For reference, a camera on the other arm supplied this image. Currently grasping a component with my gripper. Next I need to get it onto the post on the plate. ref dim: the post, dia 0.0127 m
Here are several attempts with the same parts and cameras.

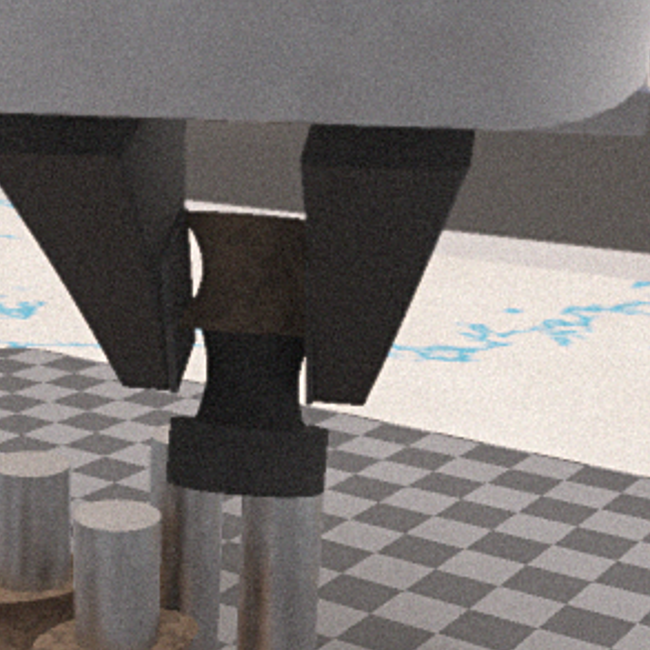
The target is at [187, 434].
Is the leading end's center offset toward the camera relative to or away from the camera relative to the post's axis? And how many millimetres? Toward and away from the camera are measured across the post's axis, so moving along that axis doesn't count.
Toward, 32.9 mm

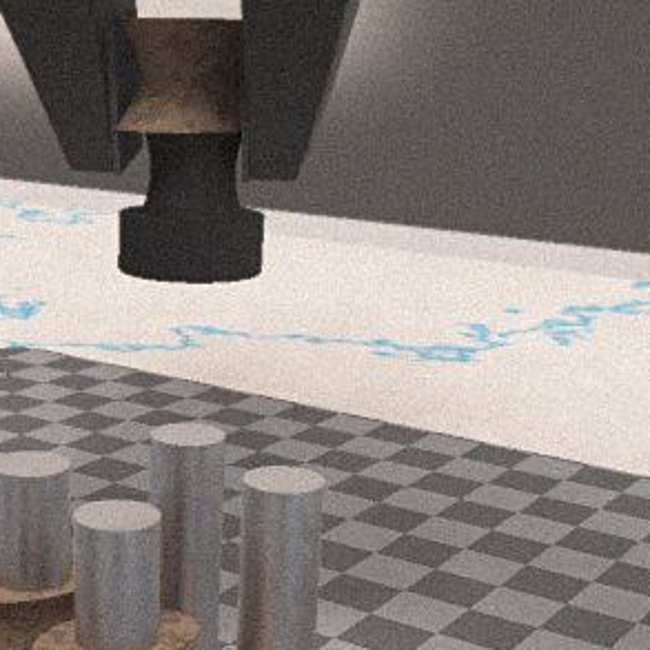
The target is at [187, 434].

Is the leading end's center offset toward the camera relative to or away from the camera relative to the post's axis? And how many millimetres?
Toward, 1.6 mm

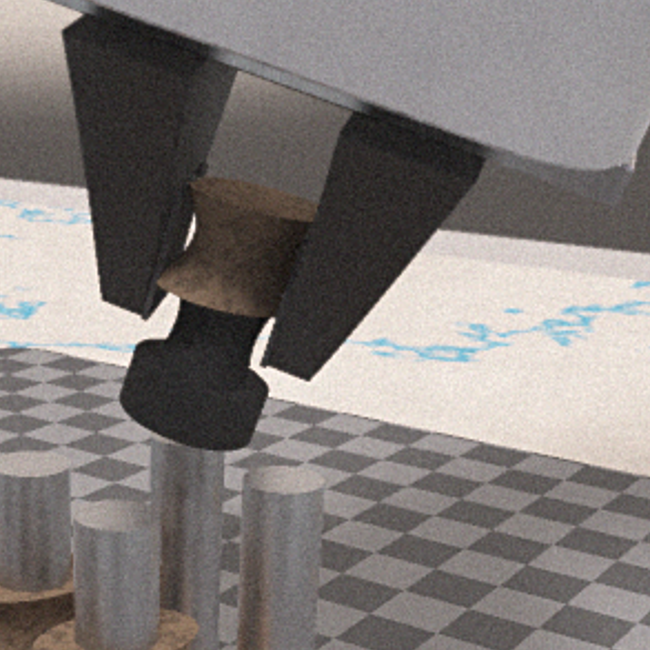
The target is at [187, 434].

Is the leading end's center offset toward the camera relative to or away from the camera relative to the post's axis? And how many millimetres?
Toward, 2.5 mm

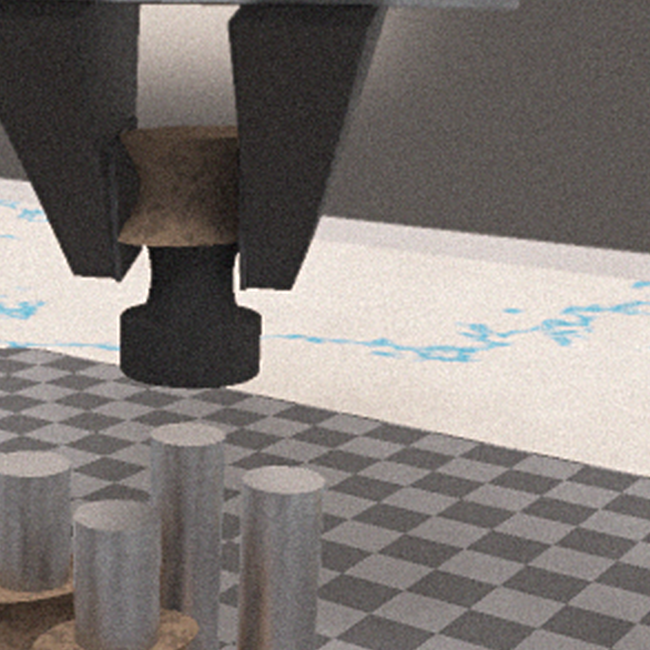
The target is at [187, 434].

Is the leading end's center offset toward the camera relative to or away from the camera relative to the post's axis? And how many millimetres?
0.0 mm

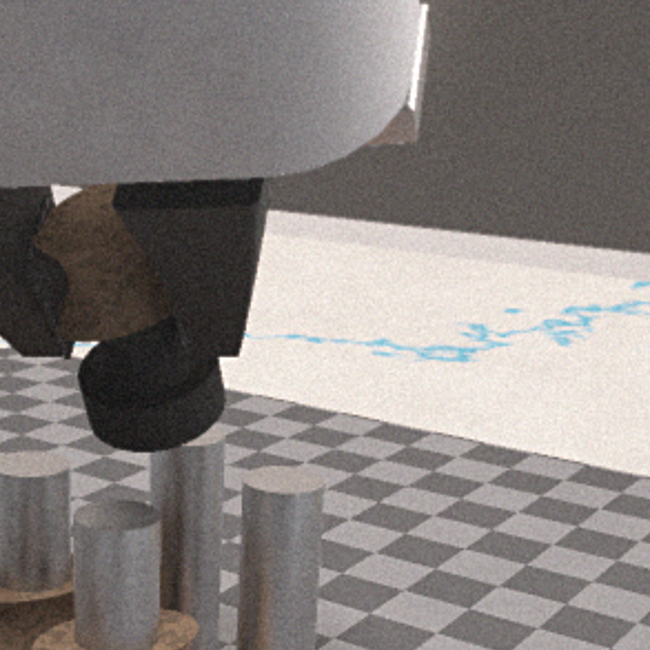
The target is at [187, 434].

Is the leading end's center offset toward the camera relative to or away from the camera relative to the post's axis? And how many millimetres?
Toward, 1.6 mm
